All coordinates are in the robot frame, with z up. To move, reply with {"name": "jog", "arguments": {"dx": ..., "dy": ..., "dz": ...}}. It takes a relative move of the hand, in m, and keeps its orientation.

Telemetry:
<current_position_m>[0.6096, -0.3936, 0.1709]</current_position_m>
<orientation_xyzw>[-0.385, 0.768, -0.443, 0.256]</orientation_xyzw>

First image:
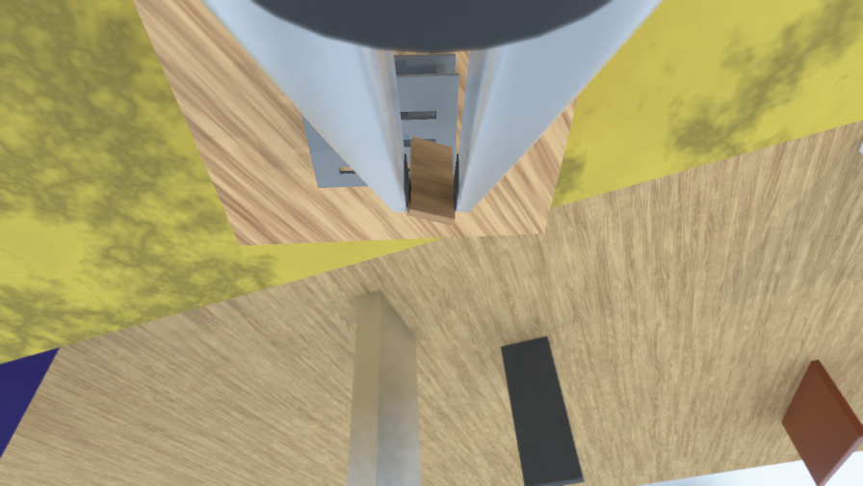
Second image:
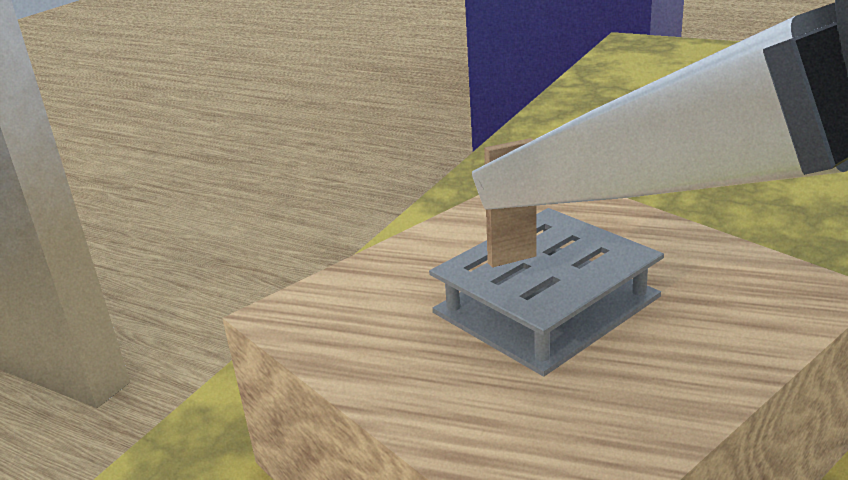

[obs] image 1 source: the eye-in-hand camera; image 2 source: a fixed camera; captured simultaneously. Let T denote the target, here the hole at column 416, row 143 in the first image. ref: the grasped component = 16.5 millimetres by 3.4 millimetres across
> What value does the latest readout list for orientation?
[-0.385, 0.768, -0.443, 0.256]
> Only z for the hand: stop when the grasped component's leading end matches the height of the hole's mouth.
{"name": "jog", "arguments": {"dx": 0.0000, "dy": 0.0000, "dz": -0.0108}}
